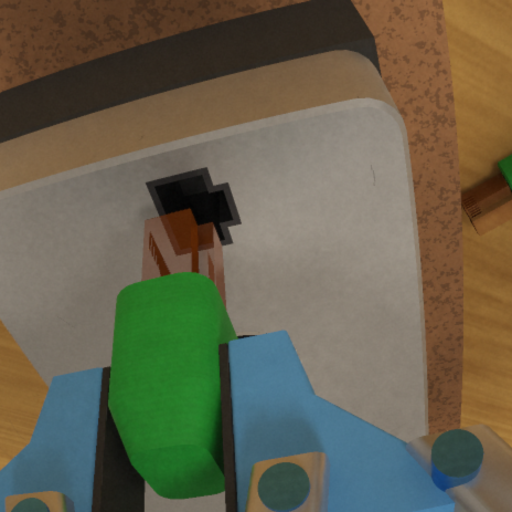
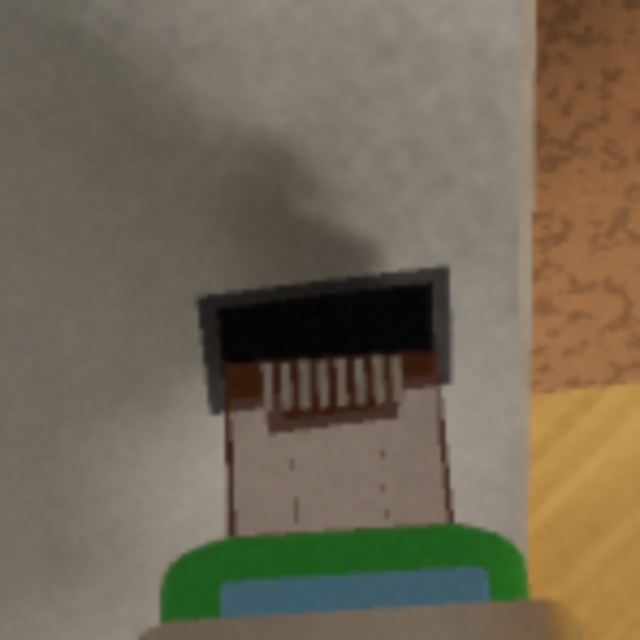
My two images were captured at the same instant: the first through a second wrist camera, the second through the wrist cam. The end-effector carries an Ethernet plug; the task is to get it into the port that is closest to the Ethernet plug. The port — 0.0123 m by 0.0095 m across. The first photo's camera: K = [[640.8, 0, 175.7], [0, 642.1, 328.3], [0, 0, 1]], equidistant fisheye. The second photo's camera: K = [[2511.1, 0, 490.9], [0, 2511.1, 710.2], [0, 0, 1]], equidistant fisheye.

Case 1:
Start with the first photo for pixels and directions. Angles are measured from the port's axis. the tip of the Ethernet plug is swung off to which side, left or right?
left
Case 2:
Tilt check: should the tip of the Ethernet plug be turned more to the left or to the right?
right
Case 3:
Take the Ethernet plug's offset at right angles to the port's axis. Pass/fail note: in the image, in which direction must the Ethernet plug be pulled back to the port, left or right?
Right
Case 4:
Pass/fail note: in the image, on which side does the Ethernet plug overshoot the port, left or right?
Left
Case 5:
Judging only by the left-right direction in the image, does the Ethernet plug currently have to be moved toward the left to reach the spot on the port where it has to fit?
No
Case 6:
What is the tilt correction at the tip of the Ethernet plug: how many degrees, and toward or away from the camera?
5° away from the camera
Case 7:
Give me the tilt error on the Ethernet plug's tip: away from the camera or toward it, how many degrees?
Toward the camera, 5°
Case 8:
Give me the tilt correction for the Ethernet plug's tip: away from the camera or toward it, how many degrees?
Away from the camera, 5°
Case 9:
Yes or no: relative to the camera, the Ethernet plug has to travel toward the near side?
Yes
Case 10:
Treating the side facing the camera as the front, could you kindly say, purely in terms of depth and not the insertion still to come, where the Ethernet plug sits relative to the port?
Behind it
